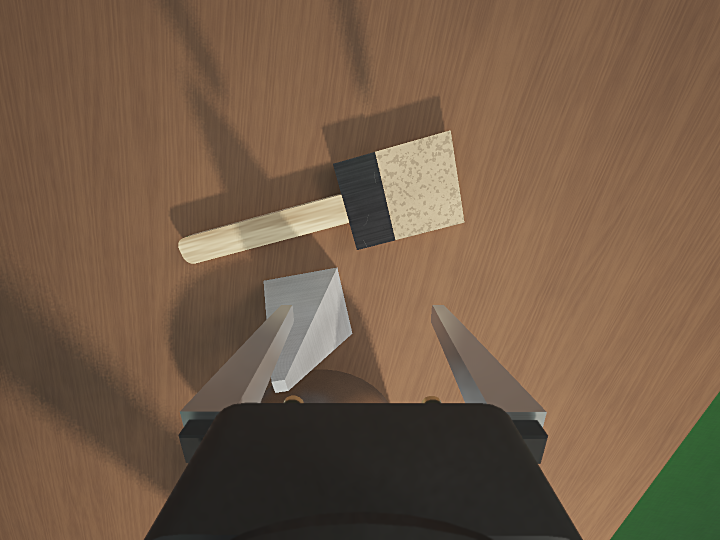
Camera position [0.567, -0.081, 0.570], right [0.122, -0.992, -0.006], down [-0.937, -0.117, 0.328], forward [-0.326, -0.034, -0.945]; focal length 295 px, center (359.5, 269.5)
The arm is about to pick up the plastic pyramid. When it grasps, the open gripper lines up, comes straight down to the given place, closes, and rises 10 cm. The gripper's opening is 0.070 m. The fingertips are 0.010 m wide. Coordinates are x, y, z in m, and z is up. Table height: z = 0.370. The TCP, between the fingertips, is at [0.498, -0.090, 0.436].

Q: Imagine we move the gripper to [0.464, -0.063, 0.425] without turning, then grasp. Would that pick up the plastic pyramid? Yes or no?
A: Yes

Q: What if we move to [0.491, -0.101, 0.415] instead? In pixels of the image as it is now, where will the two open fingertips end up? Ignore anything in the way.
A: [320, 309] and [440, 309]
